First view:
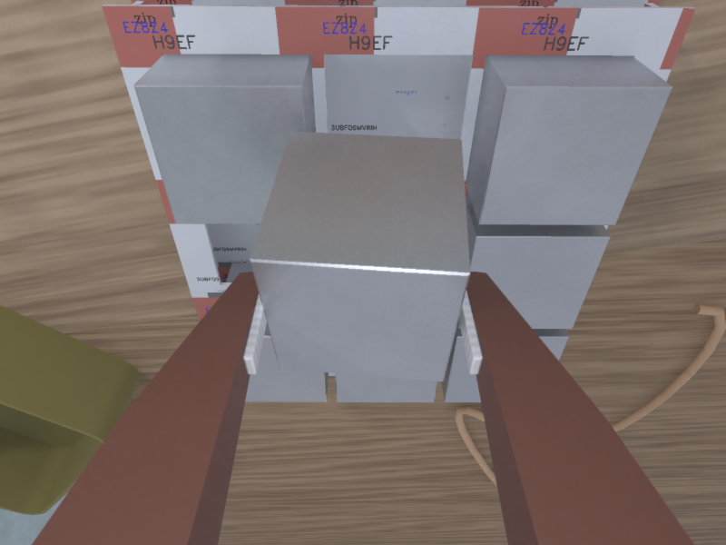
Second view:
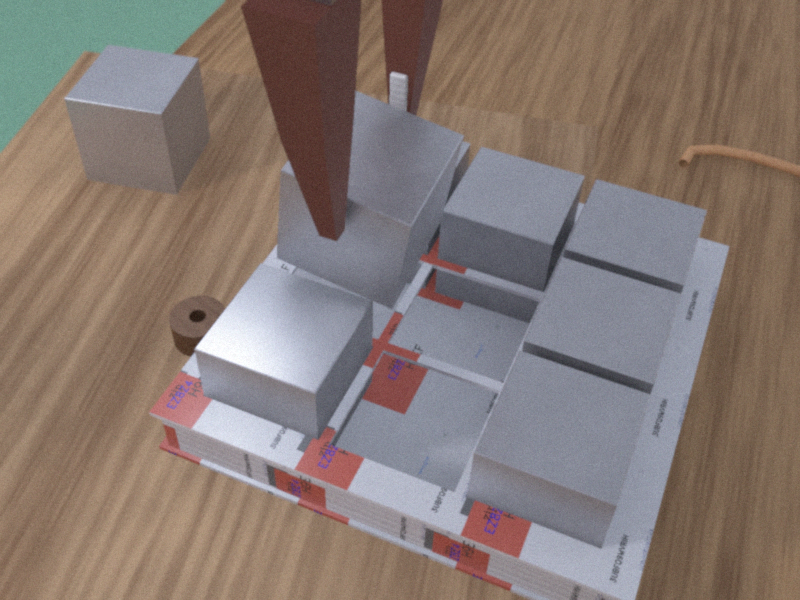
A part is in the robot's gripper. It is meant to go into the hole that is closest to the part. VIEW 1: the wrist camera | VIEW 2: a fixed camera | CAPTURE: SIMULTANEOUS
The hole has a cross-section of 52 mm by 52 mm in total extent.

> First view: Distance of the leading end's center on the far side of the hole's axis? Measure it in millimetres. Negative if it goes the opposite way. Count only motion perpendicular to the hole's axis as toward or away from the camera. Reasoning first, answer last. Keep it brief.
The first view: leading end at (374, 199), hole at (395, 126)
The second view: leading end at (360, 240), hole at (349, 281)
Let g be the gap along the axis, d the offset away from the first view's camera, and s the offset to the right in the first view
s ≈ -9.3 mm
In the first view it looks 22.7 mm out along the axis: 0.41 g + 0.91 d + 0.05 s = 22.7
In the second view it looks 16.9 mm out along the axis: 0.7 g - 0.25 d + 0.67 s = 16.9
Solving: g = 36.3 mm, d = 9.1 mm
So: 9.1

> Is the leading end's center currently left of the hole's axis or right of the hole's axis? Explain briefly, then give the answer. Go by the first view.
Leading end at (374, 199), hole at (395, 126)
Gap along the axis ≈ 36.6 mm
Pushed straight in, it lands at (372, 149)
Its miss has a component of 24.0 px left
Scale that way ≈ 2.57 px/mm
Offset = 24.0 / 2.57 = 9.3 mm
So: left

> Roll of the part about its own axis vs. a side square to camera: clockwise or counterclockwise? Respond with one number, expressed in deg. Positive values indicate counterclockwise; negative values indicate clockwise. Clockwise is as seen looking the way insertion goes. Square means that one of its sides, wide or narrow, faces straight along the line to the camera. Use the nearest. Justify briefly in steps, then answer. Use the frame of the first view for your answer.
Across its leading end, its midline runs from (299, 195) to (450, 203)
Square to the camera, that would run from (299, 190) to (449, 208)
So it's rolled about 4° counterclockwise
So: 4

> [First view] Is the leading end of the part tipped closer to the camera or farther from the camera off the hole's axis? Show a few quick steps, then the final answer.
Leading end at (374, 199)
50 mm back along its center line: (360, 320)
If it were straight, that would be at (377, 302)
The difference has a component of 19.3 px farther from the camera
At about 2.64 px/mm, that's 19.3 / 2.64 = 7.3 mm
Its back end leans asin(7.3 / 50) = 8° that way, so its leading end points closer to the camera
So: closer

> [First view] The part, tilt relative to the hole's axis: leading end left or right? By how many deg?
right, 6 degrees

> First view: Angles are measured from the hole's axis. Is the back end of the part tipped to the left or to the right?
left

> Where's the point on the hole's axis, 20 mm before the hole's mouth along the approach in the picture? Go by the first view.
(397, 150)

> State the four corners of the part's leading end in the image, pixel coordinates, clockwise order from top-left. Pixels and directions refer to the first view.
(291, 130), (461, 138), (441, 255), (307, 246)

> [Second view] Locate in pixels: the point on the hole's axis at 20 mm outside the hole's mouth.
(348, 249)

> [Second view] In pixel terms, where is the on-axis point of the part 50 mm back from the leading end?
(374, 157)

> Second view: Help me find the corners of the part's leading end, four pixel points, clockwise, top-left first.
(332, 176), (440, 222), (392, 310), (276, 258)

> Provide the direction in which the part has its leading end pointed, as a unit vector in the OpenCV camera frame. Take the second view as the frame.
[-0.14, 0.56, 0.82]

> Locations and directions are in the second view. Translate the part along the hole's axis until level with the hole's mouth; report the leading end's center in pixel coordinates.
(361, 300)

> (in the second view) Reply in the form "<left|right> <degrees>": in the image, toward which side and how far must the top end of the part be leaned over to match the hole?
left 6

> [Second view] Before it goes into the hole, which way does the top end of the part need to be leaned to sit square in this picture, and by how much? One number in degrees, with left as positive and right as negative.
6°

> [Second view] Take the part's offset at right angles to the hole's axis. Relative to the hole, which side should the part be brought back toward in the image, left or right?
Left
